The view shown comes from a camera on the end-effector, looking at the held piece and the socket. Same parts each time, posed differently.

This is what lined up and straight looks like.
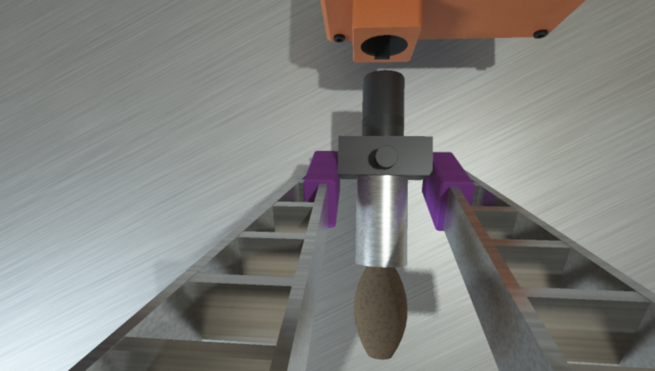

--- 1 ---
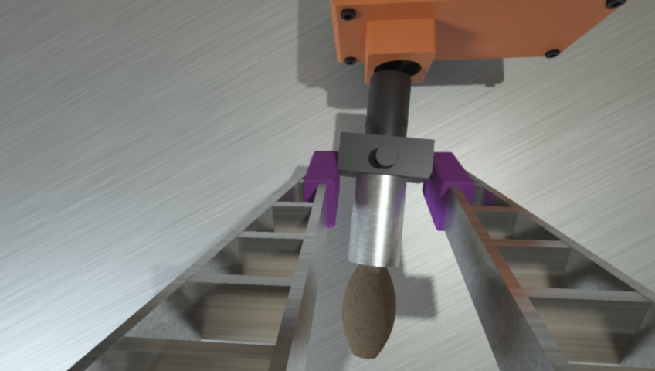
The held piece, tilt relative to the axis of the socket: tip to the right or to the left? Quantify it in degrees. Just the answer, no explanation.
right, 6 degrees

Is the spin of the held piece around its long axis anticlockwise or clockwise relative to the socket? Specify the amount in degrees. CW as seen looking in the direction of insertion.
0 degrees

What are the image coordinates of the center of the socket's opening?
(397, 70)

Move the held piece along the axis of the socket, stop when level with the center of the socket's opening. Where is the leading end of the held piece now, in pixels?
(390, 70)

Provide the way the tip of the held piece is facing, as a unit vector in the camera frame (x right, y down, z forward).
[0.10, -0.99, 0.07]

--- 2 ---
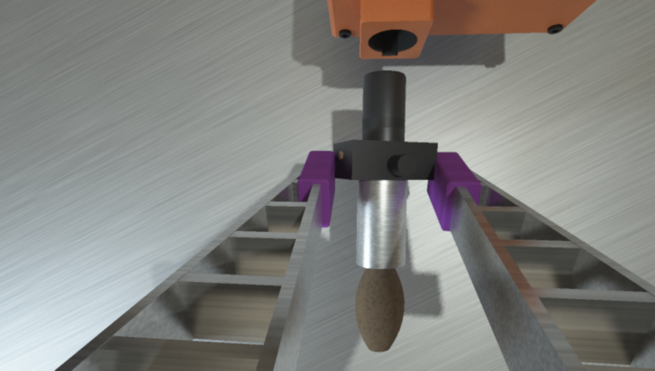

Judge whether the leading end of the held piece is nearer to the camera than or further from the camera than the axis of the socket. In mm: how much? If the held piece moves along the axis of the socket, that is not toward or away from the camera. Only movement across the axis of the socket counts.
further, 1.2 mm

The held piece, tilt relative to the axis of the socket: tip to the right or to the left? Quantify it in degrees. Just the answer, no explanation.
0 degrees

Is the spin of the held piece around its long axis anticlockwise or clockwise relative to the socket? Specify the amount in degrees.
clockwise, 21 degrees

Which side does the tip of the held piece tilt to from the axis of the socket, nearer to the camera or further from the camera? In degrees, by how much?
nearer, 6 degrees

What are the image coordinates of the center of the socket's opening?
(392, 41)

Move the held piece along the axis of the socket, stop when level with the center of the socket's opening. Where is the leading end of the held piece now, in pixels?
(384, 44)

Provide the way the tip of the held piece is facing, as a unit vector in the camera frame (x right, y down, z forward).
[0.01, -1.00, -0.05]

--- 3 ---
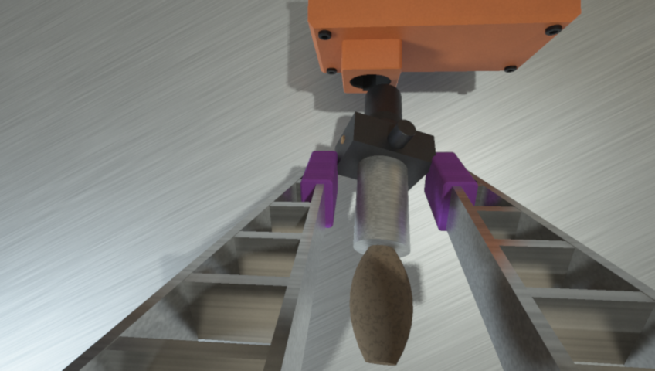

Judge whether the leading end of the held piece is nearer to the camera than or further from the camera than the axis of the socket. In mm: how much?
further, 0.9 mm

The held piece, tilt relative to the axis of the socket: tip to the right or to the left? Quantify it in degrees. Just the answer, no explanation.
0 degrees

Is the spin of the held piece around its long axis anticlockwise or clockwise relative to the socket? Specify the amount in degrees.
clockwise, 21 degrees

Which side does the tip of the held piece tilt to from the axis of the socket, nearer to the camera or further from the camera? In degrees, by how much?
further, 29 degrees

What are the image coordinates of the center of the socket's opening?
(370, 82)

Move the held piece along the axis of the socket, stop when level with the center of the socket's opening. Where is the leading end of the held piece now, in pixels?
(383, 82)

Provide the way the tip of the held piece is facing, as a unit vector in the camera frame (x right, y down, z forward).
[0.09, -0.84, 0.53]

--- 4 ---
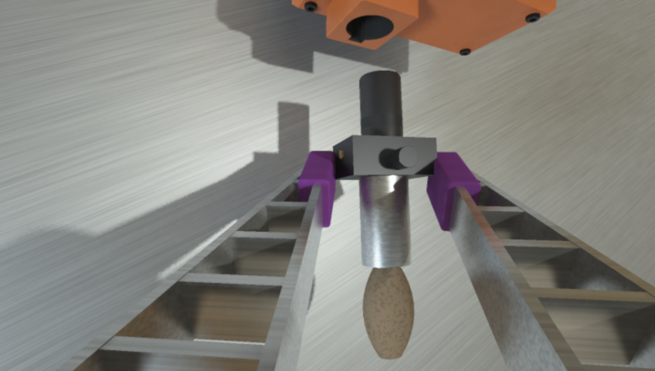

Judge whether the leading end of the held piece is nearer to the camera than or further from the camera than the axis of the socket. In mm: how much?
further, 3.5 mm

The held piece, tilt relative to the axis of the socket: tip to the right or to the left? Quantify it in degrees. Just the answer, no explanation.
left, 3 degrees

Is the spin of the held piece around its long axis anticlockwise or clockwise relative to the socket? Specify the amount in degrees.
anticlockwise, 9 degrees

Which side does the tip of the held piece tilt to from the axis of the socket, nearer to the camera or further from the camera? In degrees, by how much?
nearer, 1 degree

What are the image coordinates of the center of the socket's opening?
(369, 28)

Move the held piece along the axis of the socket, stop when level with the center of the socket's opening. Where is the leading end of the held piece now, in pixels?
(380, 32)

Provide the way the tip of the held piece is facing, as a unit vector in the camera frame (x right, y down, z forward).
[-0.03, -1.00, 0.06]

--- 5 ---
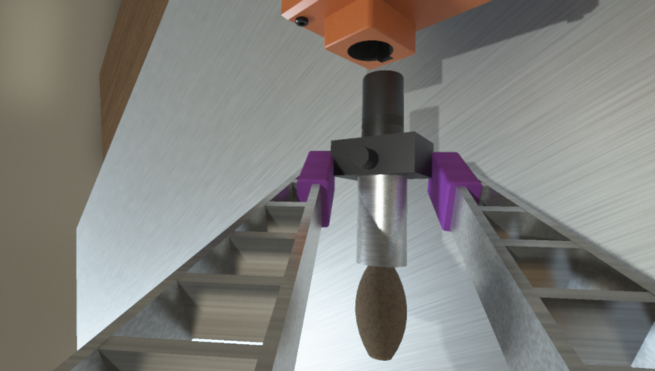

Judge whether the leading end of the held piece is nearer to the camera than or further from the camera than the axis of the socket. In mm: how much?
nearer, 1.2 mm

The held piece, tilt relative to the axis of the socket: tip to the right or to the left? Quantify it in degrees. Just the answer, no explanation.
0 degrees

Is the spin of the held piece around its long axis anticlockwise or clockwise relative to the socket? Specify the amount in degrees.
clockwise, 14 degrees

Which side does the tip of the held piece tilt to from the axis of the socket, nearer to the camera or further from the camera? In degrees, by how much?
further, 1 degree

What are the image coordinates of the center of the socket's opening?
(370, 51)

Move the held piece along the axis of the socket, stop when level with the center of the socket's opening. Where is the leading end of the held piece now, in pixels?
(383, 49)

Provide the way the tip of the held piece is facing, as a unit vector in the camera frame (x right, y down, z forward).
[0.02, -1.00, 0.08]

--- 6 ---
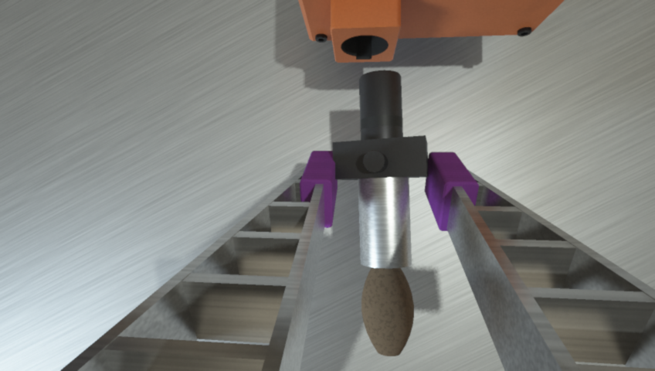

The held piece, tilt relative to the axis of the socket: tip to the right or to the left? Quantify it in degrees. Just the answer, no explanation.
left, 2 degrees

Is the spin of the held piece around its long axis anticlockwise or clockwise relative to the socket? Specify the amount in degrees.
anticlockwise, 13 degrees

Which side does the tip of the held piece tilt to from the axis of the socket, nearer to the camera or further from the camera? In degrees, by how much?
nearer, 3 degrees

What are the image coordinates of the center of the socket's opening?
(364, 46)

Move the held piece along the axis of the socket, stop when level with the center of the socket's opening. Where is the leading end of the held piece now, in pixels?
(379, 46)

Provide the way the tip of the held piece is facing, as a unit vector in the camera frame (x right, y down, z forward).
[-0.03, -1.00, 0.01]

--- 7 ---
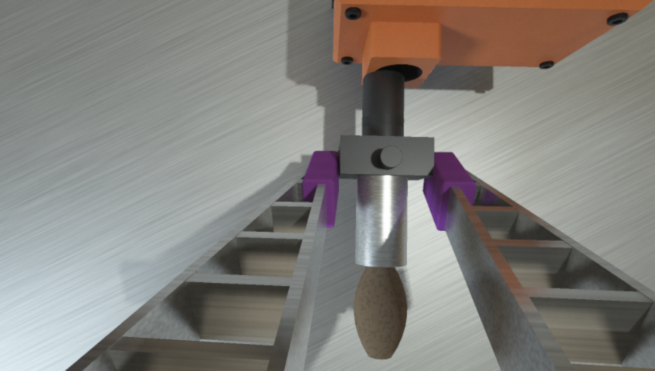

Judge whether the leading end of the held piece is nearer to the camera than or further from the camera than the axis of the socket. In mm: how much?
further, 2.5 mm

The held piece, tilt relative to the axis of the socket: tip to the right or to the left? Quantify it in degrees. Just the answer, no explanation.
0 degrees

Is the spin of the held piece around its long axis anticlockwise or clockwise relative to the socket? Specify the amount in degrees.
0 degrees

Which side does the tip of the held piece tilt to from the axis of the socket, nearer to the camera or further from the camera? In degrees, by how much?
0 degrees

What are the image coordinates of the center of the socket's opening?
(397, 74)

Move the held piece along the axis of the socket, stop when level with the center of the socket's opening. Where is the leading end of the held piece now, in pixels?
(383, 77)

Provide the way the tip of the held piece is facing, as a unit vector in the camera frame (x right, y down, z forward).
[0.02, -1.00, 0.06]
